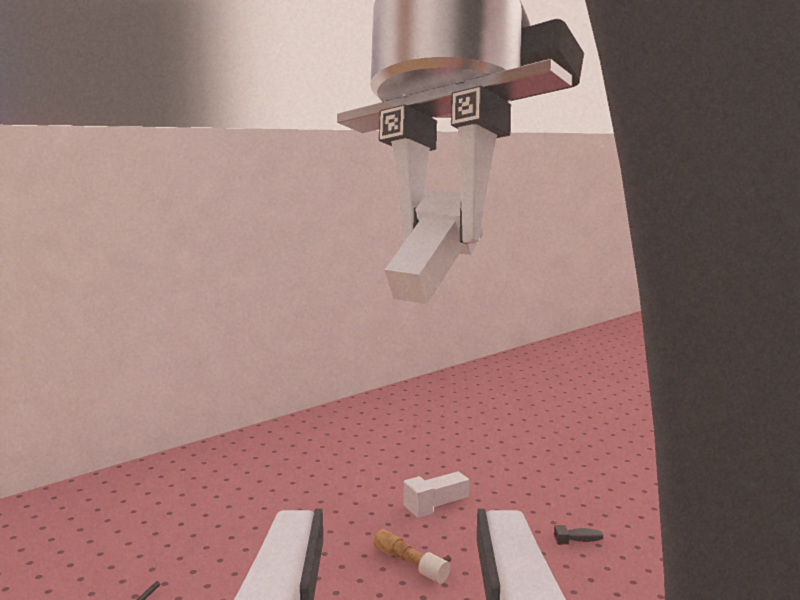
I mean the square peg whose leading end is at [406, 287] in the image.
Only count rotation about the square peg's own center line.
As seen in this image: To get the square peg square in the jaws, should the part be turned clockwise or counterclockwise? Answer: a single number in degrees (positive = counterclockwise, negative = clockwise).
13
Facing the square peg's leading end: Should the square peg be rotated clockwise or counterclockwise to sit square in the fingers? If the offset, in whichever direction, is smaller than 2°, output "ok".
counterclockwise
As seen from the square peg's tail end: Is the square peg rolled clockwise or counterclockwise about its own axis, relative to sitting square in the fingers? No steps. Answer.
counterclockwise
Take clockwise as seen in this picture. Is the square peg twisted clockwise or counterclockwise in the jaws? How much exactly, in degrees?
clockwise, 13°
